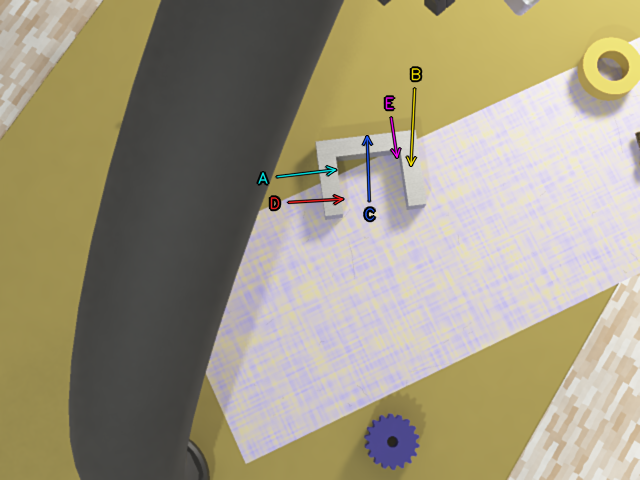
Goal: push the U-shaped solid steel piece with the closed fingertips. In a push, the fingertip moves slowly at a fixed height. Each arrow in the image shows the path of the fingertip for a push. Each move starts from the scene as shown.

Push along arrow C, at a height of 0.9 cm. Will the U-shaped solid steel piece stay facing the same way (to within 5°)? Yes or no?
Yes

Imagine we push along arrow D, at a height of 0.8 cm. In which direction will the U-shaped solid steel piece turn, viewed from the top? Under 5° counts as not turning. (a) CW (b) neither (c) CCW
c
